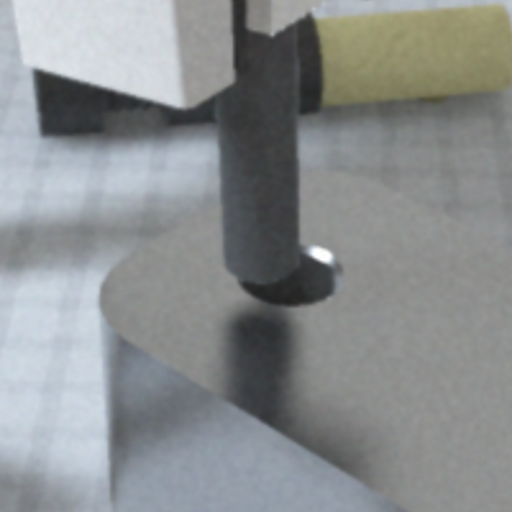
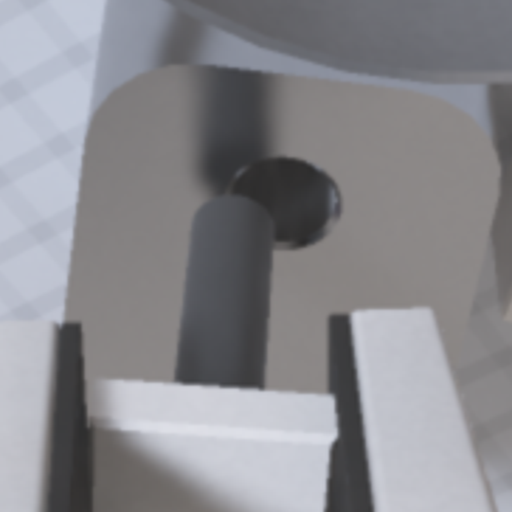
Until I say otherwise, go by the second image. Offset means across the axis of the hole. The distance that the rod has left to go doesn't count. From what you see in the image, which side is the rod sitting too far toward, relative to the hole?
The left
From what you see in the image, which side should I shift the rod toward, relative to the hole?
The right
